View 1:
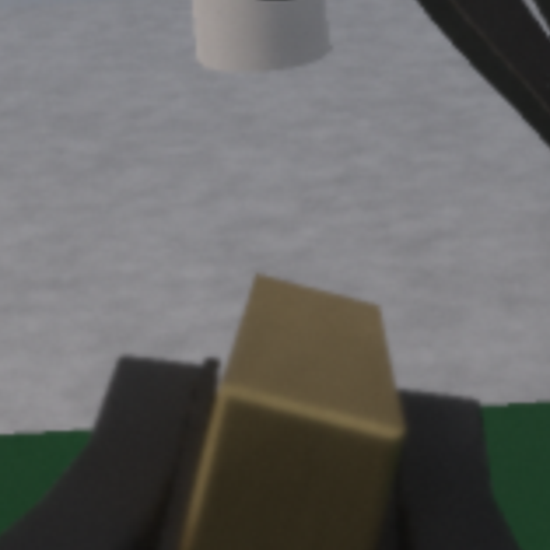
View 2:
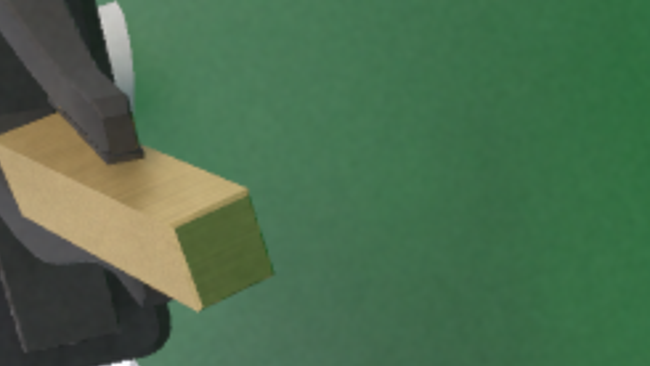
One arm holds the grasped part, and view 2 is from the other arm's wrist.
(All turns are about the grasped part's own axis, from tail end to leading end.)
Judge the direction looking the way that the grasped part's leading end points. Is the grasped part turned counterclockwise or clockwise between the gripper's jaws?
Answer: clockwise

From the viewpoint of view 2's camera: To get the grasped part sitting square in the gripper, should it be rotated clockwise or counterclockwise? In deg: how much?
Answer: clockwise, 8°

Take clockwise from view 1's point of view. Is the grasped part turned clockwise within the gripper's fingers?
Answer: yes
